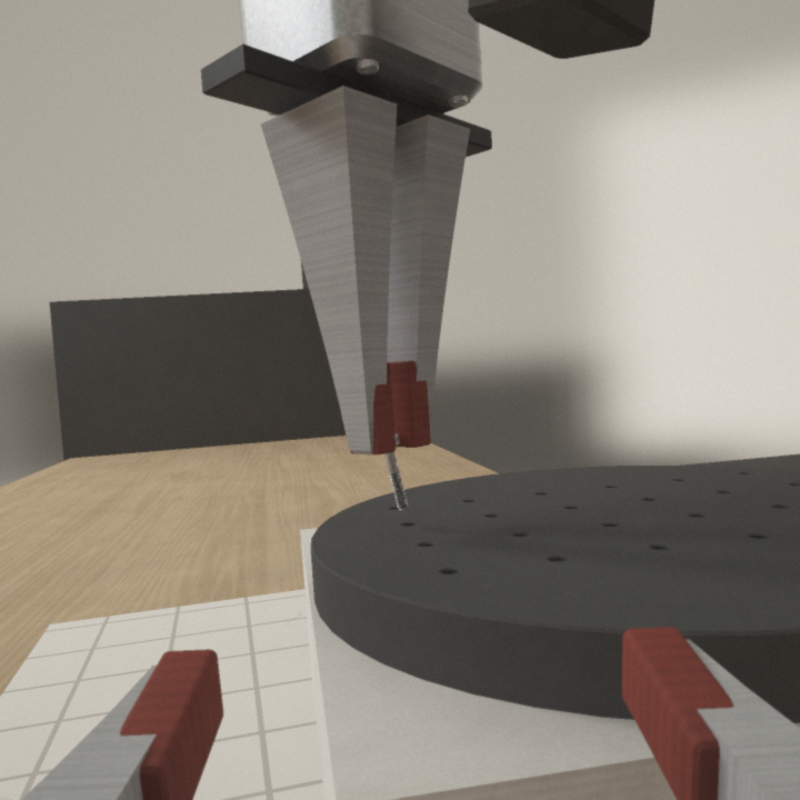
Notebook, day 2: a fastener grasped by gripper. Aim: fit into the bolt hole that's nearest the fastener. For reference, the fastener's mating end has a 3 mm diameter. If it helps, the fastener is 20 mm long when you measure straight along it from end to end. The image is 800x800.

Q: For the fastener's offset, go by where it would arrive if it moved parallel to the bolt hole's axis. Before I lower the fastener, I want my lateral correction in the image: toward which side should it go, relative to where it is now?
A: The right.
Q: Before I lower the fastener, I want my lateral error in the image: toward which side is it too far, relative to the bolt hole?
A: The left.
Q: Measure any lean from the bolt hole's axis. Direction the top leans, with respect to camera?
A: Toward the camera.
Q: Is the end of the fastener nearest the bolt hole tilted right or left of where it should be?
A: right
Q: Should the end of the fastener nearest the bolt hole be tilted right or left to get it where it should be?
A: left
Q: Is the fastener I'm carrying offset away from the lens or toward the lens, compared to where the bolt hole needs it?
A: It's offset toward the lens.
